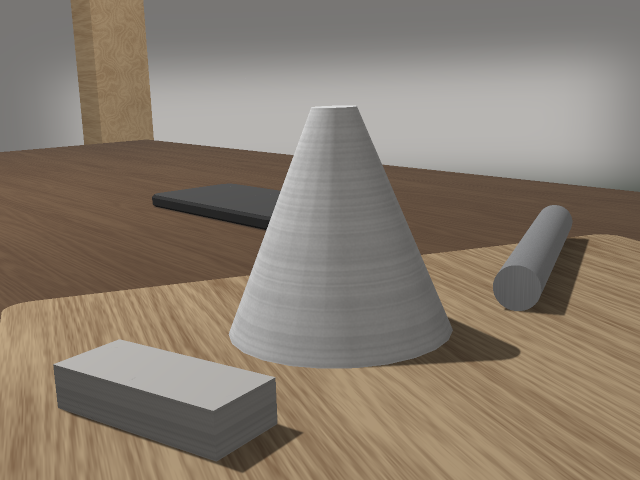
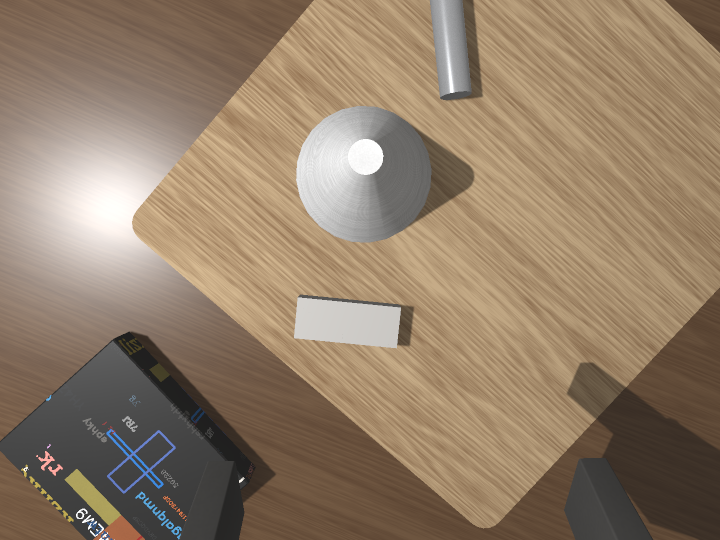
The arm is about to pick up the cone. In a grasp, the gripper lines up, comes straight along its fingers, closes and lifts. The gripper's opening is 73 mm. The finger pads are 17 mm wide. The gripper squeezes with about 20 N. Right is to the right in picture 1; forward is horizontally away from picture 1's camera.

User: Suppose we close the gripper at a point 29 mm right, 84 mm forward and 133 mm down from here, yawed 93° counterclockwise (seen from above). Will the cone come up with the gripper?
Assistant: Yes.
